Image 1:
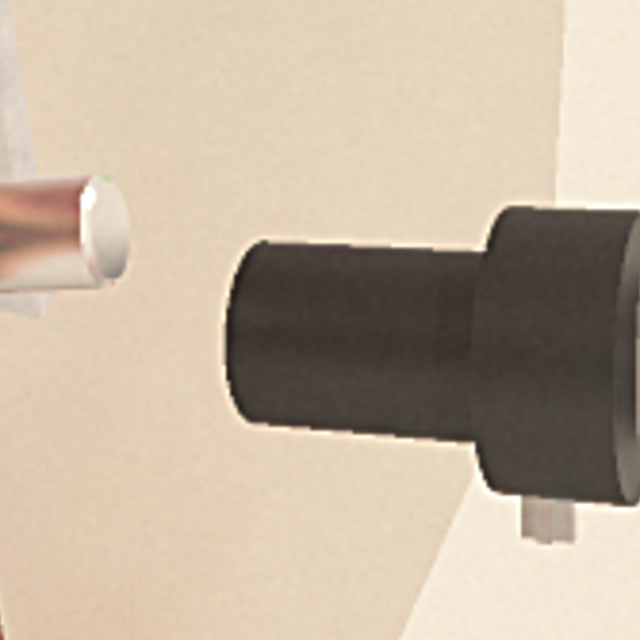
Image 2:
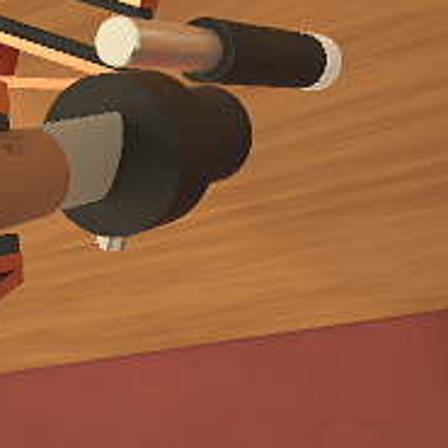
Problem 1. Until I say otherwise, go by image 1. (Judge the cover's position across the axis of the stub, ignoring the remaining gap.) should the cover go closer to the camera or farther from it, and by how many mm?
closer to the camera, 22.8 mm
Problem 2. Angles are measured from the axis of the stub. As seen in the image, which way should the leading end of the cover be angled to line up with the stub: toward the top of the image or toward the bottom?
bottom
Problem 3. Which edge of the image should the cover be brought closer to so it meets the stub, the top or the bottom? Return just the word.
top
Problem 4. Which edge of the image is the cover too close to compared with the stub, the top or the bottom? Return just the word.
bottom
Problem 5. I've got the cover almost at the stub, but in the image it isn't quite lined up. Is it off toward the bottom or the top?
bottom
